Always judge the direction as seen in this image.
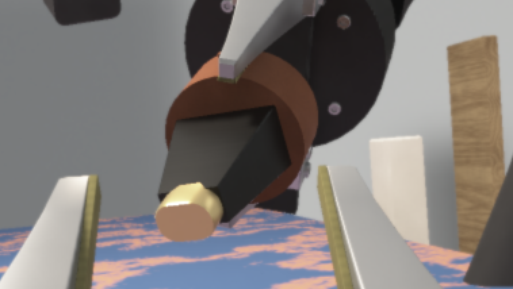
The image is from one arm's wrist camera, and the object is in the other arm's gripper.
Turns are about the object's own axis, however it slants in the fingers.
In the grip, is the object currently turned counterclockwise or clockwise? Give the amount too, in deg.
19 deg counterclockwise
